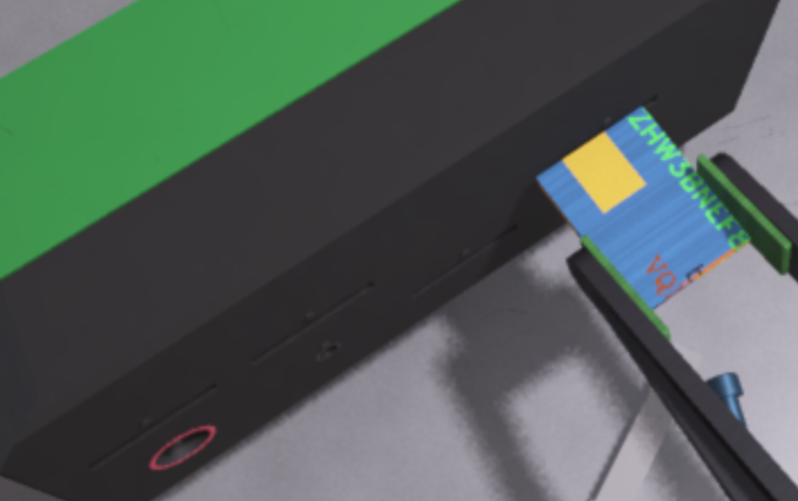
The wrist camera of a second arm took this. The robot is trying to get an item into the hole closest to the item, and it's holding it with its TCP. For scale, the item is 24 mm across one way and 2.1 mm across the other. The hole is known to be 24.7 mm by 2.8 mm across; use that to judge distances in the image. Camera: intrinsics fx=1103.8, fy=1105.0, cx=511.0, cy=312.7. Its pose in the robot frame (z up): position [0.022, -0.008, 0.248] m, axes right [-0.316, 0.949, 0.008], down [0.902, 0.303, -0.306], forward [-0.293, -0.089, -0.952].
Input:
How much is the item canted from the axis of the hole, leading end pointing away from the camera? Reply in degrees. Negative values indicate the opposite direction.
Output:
-0.5

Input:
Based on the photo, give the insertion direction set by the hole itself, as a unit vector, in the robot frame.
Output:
[-0.59, -0.81, 0.00]

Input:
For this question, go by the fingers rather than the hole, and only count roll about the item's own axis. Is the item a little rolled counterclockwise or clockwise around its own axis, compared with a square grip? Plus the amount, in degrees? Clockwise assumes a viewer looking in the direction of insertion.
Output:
0.5° clockwise

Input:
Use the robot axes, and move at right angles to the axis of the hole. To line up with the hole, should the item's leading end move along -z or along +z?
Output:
-z

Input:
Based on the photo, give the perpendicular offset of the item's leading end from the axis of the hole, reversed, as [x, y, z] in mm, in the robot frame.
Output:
[-3.6, 2.6, -2.5]

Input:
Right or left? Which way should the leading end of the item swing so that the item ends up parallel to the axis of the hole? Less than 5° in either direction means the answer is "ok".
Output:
ok

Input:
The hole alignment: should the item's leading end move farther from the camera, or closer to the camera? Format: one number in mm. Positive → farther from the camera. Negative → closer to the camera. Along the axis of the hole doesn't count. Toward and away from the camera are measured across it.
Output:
4

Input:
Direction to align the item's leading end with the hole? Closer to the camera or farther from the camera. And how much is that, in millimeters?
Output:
4 mm farther

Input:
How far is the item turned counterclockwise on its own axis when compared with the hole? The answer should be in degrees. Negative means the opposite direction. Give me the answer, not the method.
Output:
3.0

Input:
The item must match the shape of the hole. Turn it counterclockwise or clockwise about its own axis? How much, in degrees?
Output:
3.0° clockwise
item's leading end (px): [588, 143]
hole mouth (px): [603, 132]
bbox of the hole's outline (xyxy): [550, 95, 656, 171]
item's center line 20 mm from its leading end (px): [655, 226]
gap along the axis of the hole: 1 mm
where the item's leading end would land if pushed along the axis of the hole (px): [585, 139]
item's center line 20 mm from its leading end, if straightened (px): [655, 226]
